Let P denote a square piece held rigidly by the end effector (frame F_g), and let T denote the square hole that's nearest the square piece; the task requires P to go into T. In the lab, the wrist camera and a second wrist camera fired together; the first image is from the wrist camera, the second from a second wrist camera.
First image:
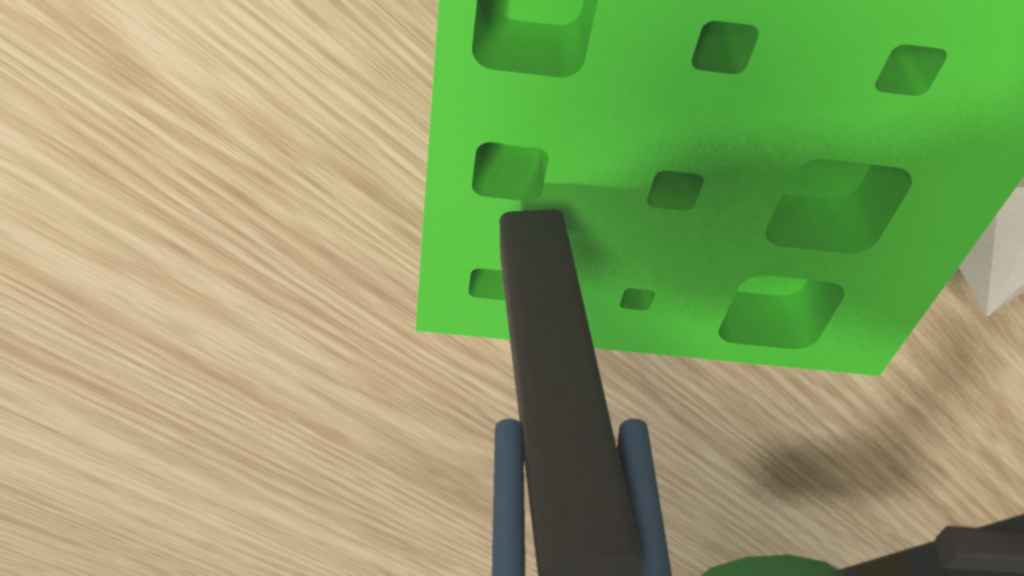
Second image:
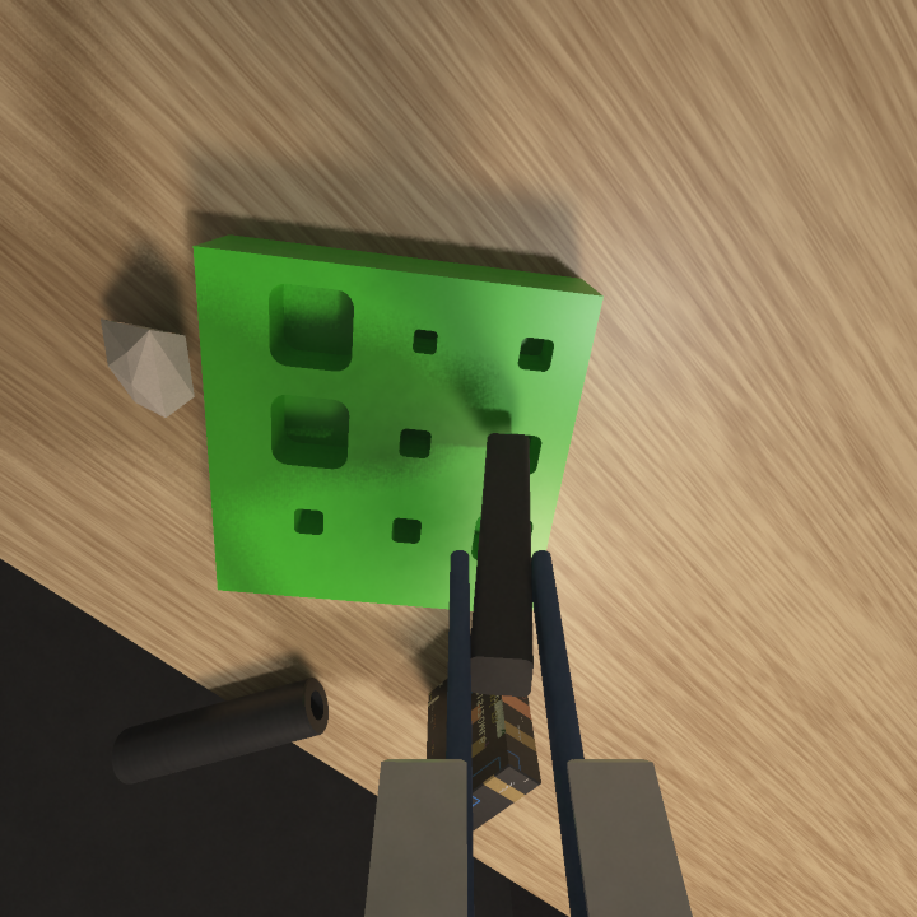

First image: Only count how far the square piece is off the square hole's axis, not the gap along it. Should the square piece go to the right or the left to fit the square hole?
It should go to the left.

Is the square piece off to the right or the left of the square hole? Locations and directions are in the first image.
It's off to the right.

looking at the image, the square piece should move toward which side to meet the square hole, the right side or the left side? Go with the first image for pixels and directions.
the left side

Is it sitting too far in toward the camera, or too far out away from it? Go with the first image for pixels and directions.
Too far out away from it

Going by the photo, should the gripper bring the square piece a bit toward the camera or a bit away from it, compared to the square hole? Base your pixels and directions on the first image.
A bit toward the camera, 7 mm.

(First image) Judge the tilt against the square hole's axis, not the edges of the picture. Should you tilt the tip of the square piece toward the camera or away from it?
toward

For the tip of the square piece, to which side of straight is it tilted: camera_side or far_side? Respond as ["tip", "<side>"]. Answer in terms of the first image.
["tip", "far_side"]

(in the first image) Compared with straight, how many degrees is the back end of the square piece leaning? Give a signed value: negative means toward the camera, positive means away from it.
-10°

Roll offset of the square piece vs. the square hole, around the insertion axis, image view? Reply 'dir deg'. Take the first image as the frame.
ccw 7

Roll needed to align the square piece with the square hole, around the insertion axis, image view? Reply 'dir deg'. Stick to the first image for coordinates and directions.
cw 7

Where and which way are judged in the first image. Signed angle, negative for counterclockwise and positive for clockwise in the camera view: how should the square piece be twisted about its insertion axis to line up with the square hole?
7°

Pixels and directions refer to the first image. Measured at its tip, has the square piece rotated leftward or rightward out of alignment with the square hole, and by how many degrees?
Leftward, 6°

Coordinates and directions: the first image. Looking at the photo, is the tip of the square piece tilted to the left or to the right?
To the left.
